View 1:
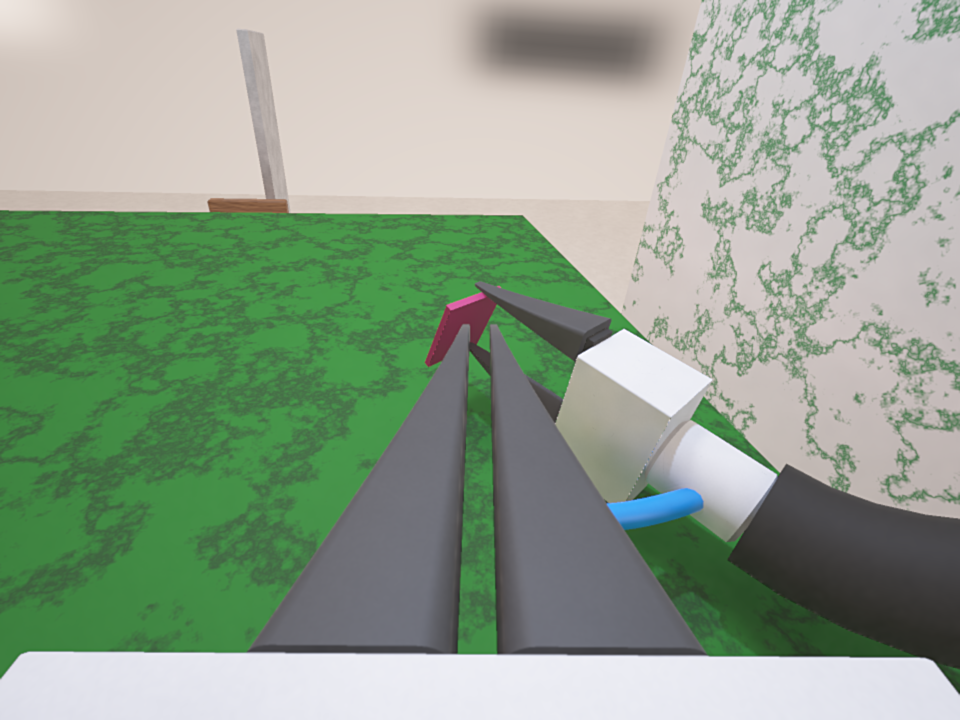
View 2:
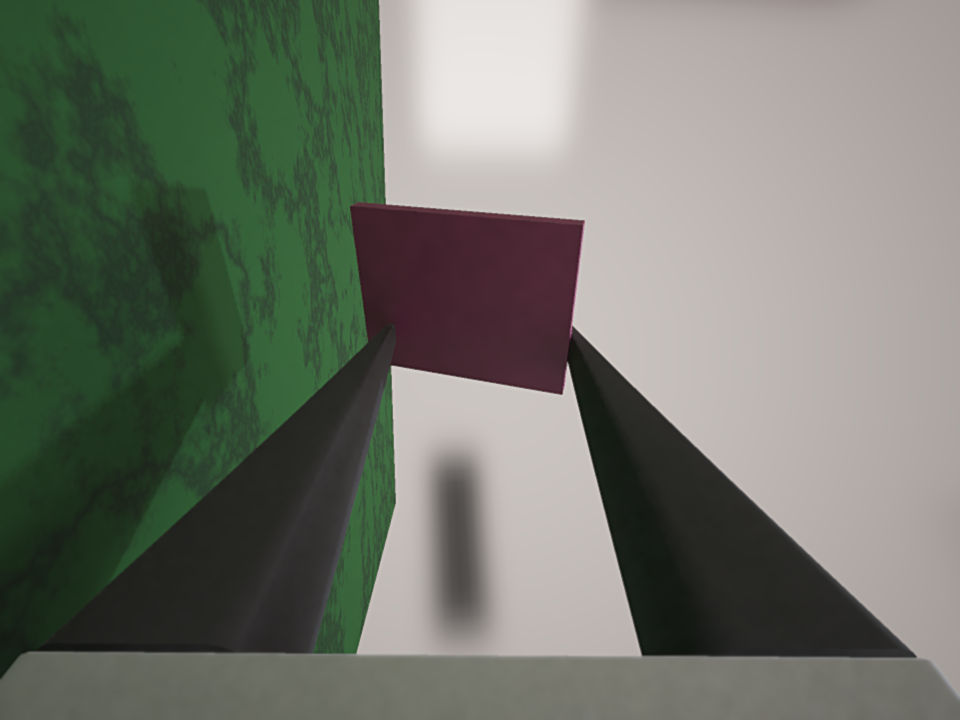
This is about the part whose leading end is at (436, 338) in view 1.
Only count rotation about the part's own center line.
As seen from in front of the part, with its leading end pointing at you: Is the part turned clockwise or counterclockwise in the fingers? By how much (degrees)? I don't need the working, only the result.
clockwise, 16 degrees
